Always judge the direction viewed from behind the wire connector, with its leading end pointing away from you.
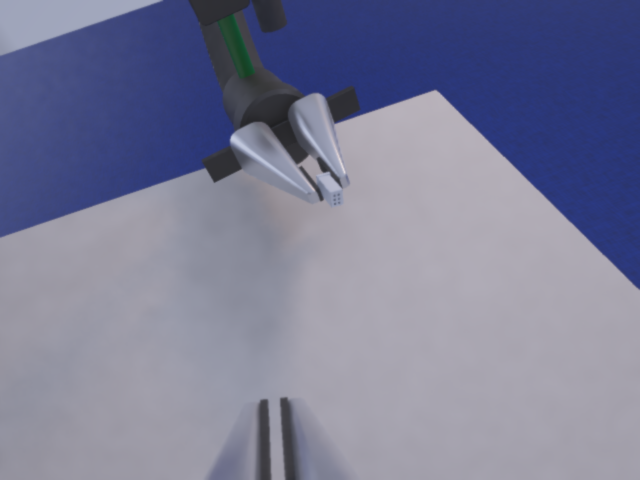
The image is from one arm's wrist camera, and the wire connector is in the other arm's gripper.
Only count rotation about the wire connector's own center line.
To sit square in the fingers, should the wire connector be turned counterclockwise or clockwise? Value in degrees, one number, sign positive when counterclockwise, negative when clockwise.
-14.6
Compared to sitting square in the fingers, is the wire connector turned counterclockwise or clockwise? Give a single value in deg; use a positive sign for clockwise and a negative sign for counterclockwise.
-14.6
